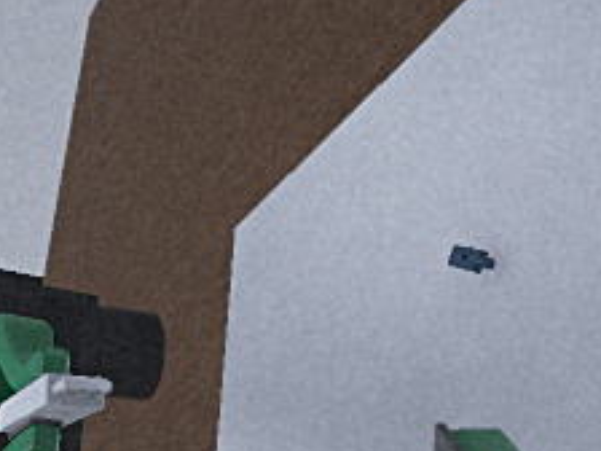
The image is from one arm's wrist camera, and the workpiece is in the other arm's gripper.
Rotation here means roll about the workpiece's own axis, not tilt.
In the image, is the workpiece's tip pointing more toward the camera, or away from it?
toward
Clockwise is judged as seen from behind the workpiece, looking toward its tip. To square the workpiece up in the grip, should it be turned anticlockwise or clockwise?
anticlockwise
